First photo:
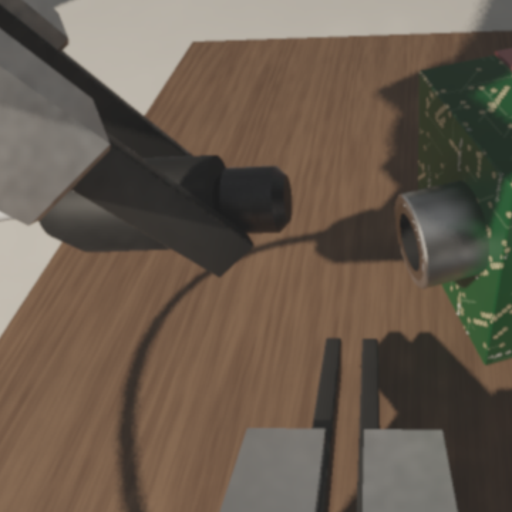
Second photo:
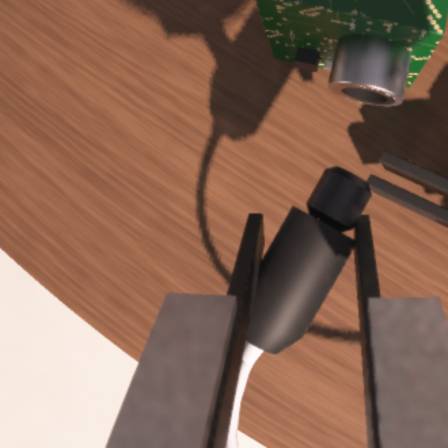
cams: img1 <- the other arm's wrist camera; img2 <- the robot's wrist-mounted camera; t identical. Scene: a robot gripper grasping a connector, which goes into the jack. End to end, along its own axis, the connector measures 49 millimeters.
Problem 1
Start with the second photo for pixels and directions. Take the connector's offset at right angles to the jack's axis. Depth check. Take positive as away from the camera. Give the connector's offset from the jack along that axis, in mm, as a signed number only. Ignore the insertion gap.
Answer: -21.4
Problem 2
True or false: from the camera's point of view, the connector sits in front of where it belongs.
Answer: True
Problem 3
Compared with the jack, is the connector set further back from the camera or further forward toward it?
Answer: Further forward
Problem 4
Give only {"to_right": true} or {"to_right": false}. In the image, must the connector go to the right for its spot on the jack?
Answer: {"to_right": false}
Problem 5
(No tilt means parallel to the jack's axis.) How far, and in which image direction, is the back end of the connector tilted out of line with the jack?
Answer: 17° to the left
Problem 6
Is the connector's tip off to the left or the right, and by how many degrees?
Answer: The right, 17°
